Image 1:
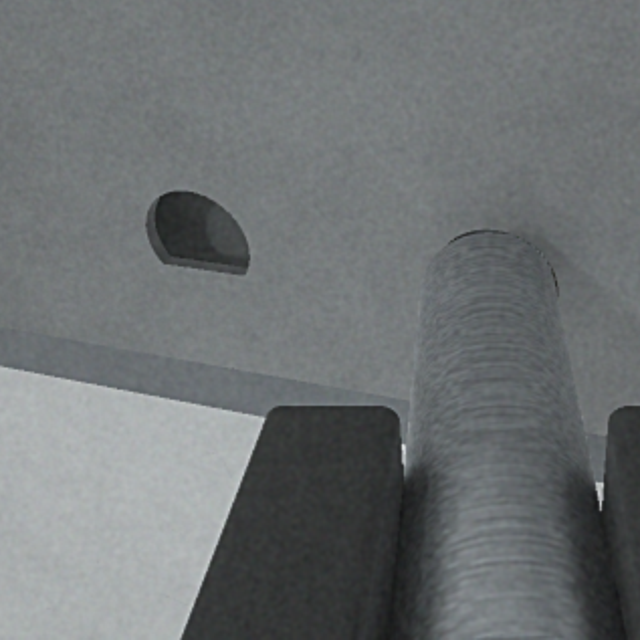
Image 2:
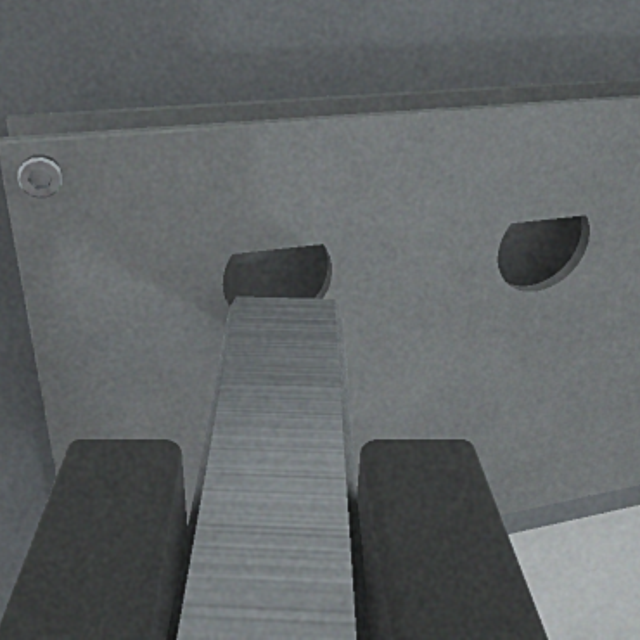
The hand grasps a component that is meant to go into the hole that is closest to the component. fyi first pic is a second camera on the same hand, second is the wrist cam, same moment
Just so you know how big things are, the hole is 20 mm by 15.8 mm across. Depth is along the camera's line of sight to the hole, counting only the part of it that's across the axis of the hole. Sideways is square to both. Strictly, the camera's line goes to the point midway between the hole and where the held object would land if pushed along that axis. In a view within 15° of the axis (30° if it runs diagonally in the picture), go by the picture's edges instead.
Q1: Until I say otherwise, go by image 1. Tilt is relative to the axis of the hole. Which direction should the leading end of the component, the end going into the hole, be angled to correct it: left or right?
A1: right
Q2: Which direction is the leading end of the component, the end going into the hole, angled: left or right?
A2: left
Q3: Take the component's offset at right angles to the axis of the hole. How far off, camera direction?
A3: 5 mm too close to the camera.
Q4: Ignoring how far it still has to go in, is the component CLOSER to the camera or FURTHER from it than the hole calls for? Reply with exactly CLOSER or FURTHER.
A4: CLOSER
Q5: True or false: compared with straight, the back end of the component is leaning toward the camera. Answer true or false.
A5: true
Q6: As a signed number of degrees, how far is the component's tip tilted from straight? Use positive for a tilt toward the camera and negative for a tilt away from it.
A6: -9°
